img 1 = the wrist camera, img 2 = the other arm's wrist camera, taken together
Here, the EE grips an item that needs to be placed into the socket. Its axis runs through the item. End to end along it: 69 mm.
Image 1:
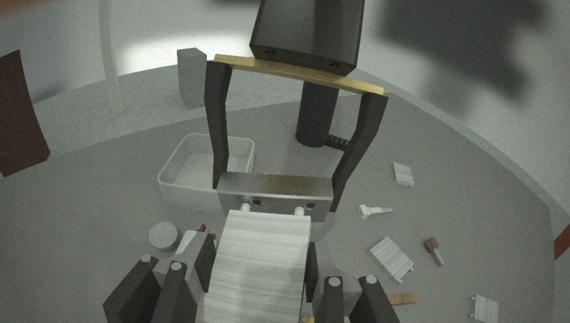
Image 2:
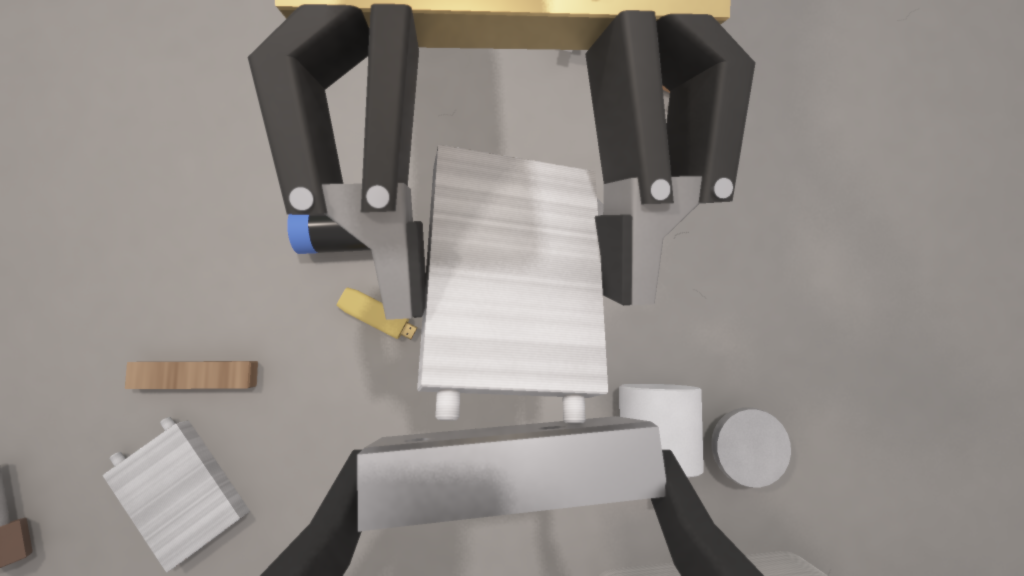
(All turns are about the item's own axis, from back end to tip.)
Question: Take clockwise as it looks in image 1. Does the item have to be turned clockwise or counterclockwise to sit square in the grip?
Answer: clockwise

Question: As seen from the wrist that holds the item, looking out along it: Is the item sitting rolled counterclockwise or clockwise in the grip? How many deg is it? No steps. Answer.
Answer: 9.6° counterclockwise

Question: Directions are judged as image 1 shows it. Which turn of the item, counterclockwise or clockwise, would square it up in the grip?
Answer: clockwise
